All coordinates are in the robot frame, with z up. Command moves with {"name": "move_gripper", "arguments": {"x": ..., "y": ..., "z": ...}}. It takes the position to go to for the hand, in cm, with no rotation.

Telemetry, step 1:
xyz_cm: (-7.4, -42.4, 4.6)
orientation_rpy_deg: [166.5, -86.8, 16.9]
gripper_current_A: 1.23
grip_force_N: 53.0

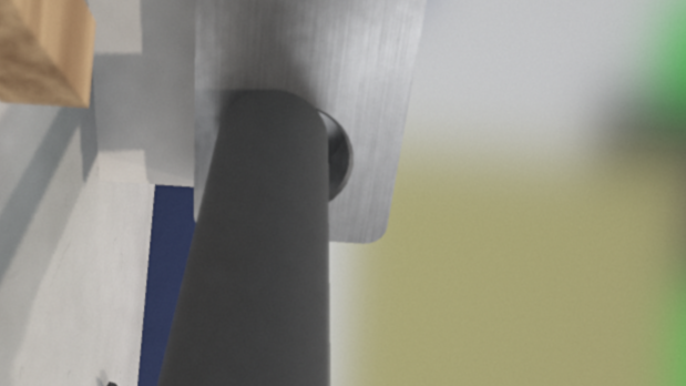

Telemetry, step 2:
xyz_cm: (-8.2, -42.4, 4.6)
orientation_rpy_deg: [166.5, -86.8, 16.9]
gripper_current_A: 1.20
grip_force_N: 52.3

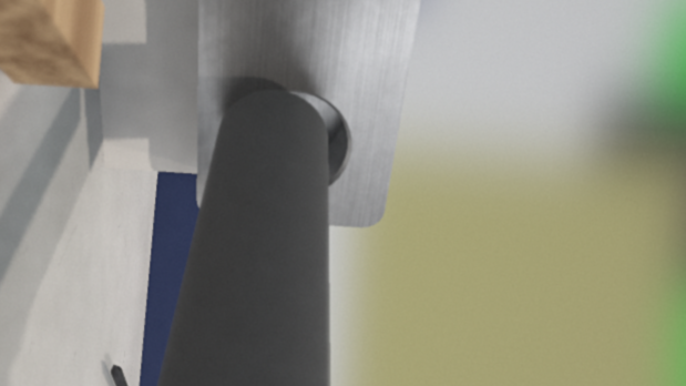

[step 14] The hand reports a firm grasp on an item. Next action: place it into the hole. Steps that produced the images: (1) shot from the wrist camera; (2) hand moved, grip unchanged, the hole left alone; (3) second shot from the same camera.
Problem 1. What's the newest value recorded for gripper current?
1.20 A
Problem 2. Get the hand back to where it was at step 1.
{"name": "move_gripper", "arguments": {"x": -7.4, "y": -42.4, "z": 4.6}}
